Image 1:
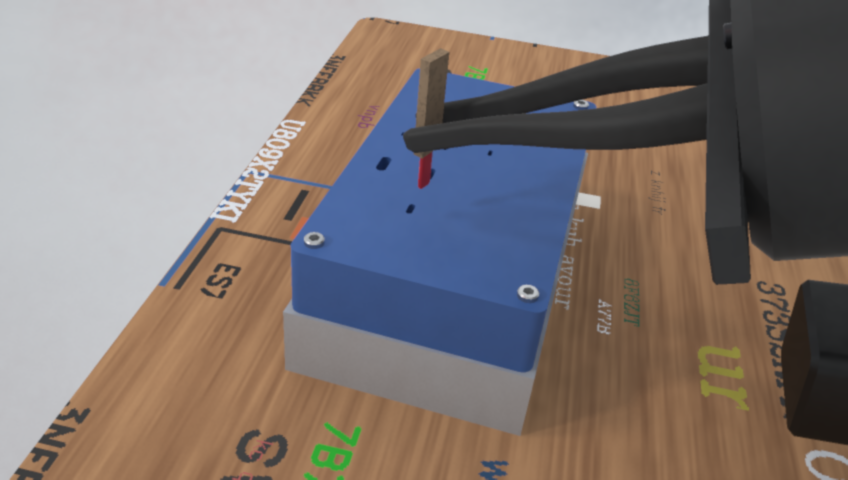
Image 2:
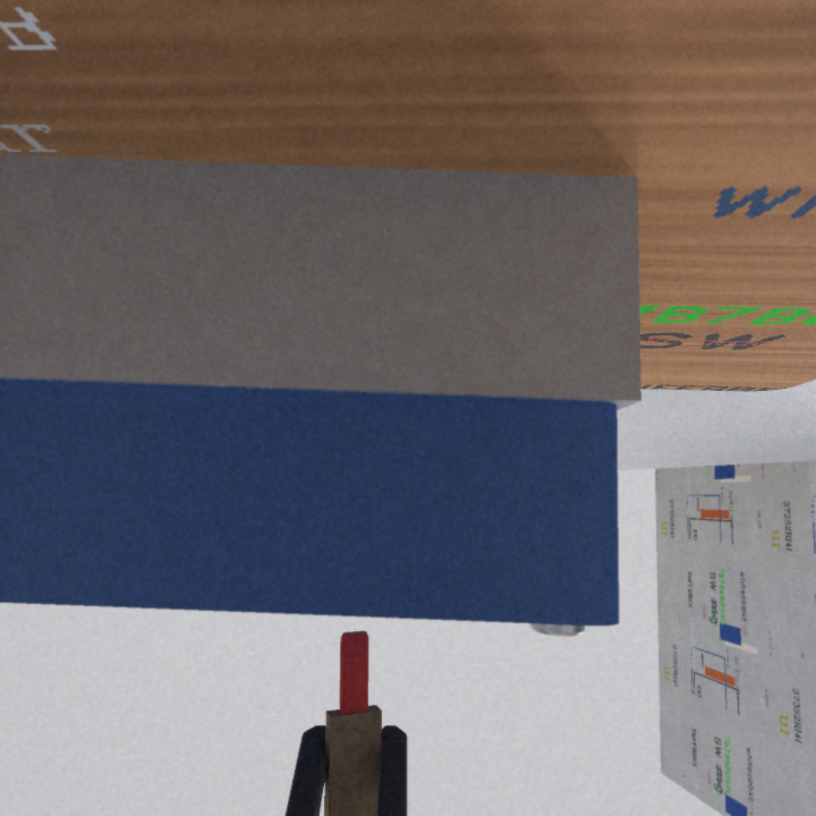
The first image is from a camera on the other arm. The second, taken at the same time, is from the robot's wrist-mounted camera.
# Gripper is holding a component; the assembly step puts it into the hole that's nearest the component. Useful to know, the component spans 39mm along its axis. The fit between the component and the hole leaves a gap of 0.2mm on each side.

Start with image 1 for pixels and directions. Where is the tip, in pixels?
(423, 185)
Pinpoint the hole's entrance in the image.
(410, 208)
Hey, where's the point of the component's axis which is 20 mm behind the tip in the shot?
(429, 122)
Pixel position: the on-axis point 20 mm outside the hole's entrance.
(416, 148)
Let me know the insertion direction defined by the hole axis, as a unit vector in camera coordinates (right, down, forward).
[-0.08, 0.79, 0.61]
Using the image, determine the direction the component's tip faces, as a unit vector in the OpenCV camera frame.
[-0.07, 0.77, 0.64]
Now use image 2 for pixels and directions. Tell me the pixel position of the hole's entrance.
(350, 564)
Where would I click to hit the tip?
(354, 632)
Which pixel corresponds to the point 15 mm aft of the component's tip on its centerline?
(353, 734)
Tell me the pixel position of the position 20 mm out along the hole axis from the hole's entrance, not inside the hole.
(343, 693)
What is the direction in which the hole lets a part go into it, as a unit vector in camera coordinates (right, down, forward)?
[0.04, -0.99, 0.14]
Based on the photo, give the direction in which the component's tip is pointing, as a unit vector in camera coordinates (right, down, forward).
[0.00, -0.99, 0.14]
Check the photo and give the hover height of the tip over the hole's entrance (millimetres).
9.9
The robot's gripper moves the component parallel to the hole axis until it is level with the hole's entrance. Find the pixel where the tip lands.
(357, 567)
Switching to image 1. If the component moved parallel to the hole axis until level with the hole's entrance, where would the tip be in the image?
(420, 214)
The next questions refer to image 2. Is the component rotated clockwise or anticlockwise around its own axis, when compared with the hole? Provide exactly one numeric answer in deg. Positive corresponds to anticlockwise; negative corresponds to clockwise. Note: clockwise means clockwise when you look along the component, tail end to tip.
-21
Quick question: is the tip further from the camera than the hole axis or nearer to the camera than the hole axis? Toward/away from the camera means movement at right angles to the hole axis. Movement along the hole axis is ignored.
nearer
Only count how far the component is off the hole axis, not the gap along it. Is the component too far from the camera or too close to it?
Too close to the camera, by 3.6 mm.
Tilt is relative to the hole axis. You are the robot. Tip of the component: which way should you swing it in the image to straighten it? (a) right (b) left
a
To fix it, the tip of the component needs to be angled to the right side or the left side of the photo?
It needs to be angled to the right side.
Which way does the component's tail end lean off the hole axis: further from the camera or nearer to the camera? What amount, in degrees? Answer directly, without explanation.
0 degrees
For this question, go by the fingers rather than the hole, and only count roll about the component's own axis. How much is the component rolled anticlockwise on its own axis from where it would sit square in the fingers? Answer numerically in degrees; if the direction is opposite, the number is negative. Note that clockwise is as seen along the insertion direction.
-21
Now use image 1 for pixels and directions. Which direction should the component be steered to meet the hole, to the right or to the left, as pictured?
It should be steered to the left.
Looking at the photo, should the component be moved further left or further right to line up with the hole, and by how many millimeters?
Further left, 3.0 mm
